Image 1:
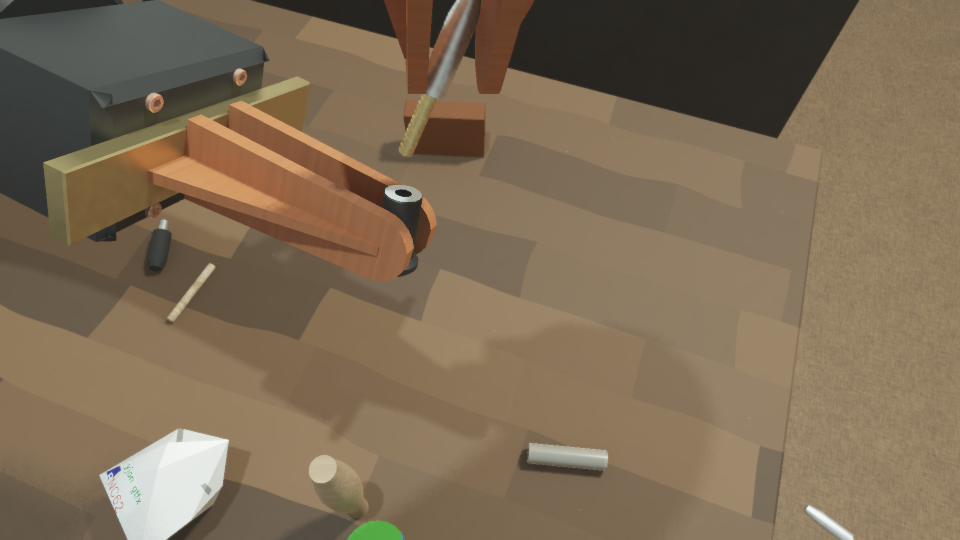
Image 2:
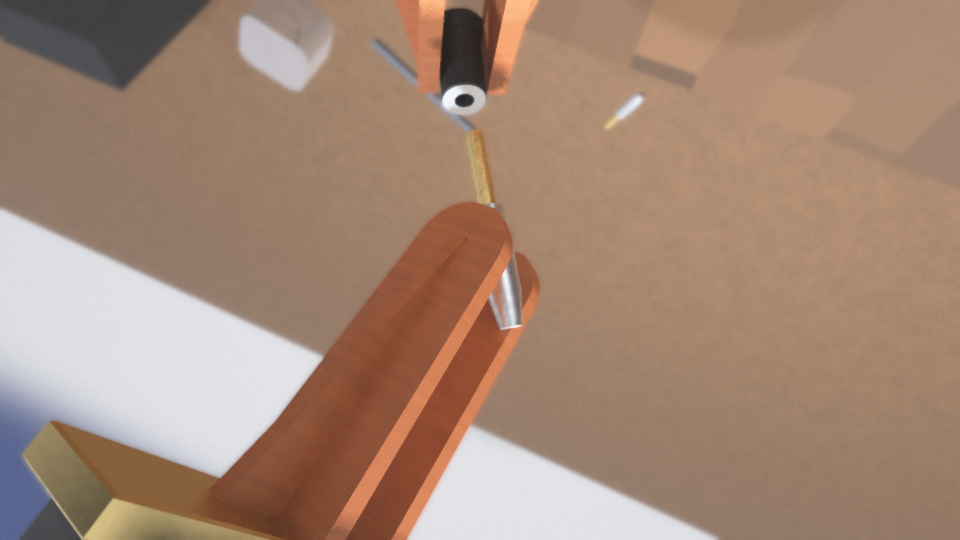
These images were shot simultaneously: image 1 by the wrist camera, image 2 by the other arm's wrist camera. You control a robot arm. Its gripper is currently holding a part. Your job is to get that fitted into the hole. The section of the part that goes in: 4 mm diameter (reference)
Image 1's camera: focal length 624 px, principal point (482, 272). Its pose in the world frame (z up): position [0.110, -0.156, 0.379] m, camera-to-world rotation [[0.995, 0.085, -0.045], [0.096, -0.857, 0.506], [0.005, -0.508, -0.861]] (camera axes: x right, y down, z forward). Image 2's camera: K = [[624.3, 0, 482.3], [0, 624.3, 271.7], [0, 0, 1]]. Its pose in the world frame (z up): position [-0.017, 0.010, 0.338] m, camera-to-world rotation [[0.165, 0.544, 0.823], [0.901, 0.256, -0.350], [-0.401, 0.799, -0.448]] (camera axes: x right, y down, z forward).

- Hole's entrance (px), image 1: (403, 193)
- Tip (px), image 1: (404, 154)
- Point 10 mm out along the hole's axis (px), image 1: (407, 159)
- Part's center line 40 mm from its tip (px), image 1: (467, 7)
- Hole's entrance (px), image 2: (464, 100)
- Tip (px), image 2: (473, 132)
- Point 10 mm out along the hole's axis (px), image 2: (467, 135)
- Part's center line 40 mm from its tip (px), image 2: (507, 308)
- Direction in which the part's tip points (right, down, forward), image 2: [-0.18, -0.96, 0.21]
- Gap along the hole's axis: 10 mm
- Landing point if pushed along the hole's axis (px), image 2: (469, 95)
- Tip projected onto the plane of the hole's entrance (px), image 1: (399, 190)

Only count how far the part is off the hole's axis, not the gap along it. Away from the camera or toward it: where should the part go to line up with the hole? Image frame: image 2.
Away from it

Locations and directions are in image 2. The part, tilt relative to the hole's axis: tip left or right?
Left

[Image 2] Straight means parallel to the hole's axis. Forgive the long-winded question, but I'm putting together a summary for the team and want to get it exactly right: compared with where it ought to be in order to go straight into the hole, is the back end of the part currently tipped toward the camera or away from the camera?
Away

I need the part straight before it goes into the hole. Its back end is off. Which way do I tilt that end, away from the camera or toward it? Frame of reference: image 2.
Toward the camera.
